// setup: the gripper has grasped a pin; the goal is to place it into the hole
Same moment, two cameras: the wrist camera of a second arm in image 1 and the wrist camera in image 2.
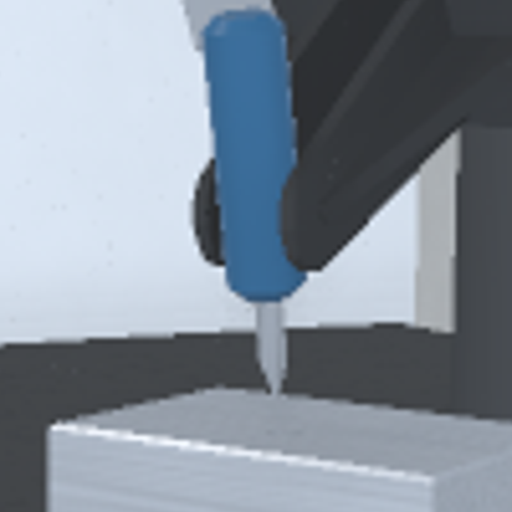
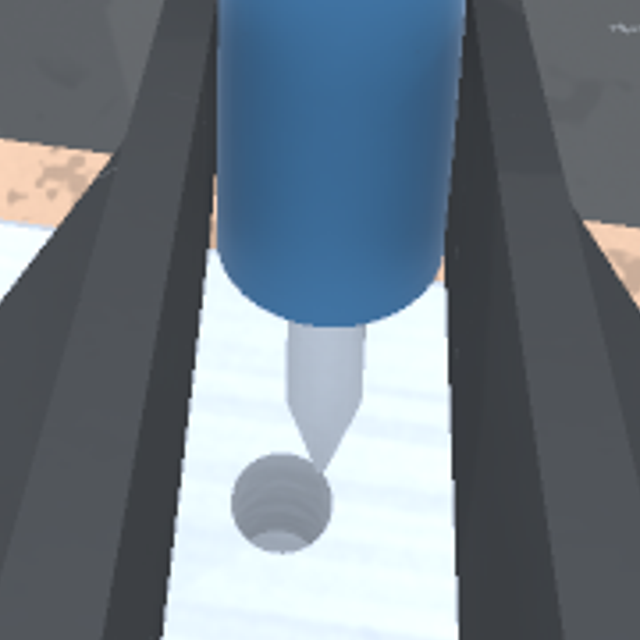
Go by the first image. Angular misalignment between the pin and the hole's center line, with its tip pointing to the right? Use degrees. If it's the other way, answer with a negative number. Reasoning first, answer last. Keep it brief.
Tip at [276, 398]
50 mm back along its center line: [246, 65]
If it were straight, that would be at [278, 57]
The difference has a component of 31.7 px to the left
At about 7.08 px/mm, that's 31.7 / 7.08 = 4.5 mm
Its top leans asin(4.5 / 50) = 5° that way, so its tip points to the right
Final answer: 5

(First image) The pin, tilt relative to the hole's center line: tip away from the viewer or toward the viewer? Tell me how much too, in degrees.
Away, 13°

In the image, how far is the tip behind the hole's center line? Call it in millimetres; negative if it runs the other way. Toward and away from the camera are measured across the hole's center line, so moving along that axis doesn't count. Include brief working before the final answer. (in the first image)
The first image: tip at [276, 398], hole at [288, 432]
The second image: tip at [320, 468], hole at [281, 502]
Let g be the gap along the axis, d the offset away from the first image's camera, and s the offset to the right in the first image
s ≈ -1.8 mm
In the first image it looks 5.1 mm out along the axis: 0.98 g + 0.18 d = 5.1
In the second image it looks 1.9 mm out along the axis: 0.38 g - 0.82 d - 0.43 s = 1.9
Solving: g = 5.0 mm, d = 1.0 mm
Final answer: 1.0

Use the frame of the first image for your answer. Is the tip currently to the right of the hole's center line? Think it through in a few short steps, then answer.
Tip at [276, 398], hole at [288, 432]
Gap along the axis ≈ 5.0 mm
Pushed straight in, it lands at [276, 431]
Its miss has a component of 11.8 px to the left
Scale that way ≈ 6.76 px/mm
Offset = 11.8 / 6.76 = 1.7 mm
Final answer: No

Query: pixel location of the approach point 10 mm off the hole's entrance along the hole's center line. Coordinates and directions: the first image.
[289, 365]

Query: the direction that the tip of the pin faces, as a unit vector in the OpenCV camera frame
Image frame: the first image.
[0.13, 0.89, 0.44]

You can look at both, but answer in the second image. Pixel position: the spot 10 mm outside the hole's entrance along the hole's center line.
[287, 425]

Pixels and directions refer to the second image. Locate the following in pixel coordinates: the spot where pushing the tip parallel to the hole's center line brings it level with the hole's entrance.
[316, 505]

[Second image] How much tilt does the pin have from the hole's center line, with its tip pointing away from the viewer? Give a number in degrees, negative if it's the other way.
-14

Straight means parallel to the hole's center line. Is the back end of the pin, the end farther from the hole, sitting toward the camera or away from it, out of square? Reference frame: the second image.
Away from it
